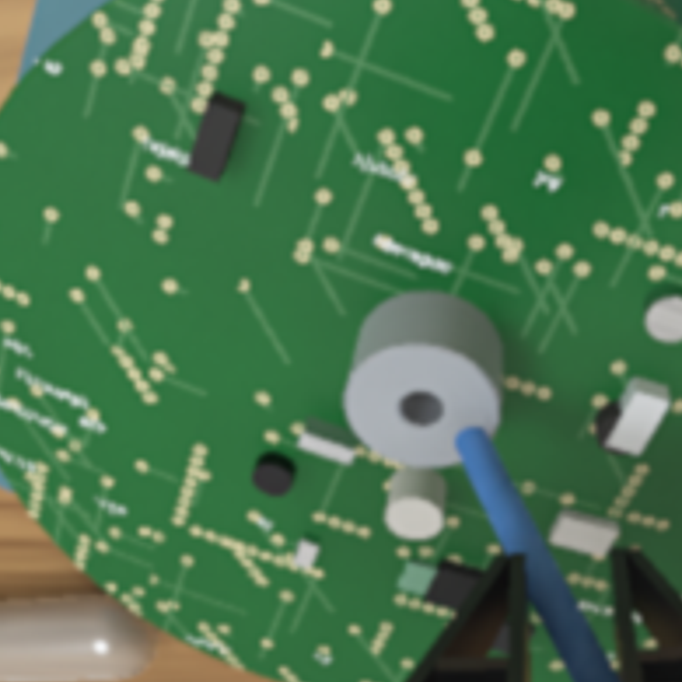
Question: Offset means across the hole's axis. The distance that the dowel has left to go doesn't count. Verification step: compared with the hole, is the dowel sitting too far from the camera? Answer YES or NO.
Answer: YES

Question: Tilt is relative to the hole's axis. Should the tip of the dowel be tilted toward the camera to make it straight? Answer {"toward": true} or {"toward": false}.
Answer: {"toward": false}

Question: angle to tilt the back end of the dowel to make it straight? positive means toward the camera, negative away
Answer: +3°

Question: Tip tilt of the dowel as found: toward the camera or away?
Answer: As found, the tip is tilted 3° toward the camera.

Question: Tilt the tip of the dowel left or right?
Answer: Right

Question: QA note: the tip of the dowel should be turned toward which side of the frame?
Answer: Right

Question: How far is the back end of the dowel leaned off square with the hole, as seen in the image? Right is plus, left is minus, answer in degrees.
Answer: 21°

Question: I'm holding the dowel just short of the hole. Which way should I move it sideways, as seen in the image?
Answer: Left.
